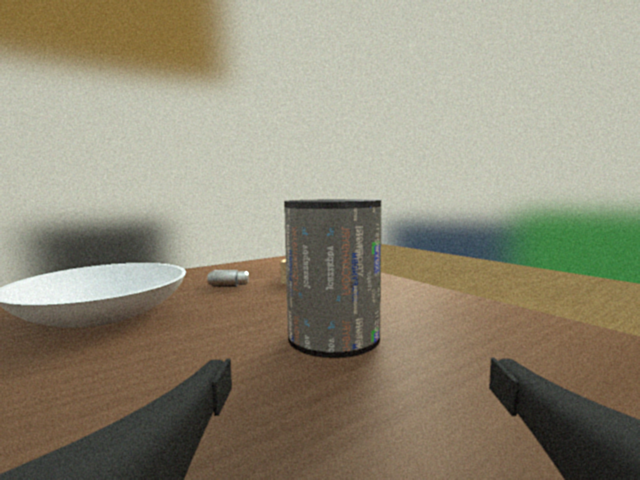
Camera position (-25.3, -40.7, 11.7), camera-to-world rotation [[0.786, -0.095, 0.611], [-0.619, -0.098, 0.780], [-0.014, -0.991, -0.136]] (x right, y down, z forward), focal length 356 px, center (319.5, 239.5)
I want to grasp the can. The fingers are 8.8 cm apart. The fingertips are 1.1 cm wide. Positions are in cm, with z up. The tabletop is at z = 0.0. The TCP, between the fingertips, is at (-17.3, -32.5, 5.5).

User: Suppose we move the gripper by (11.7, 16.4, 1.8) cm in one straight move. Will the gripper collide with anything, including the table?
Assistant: Yes.
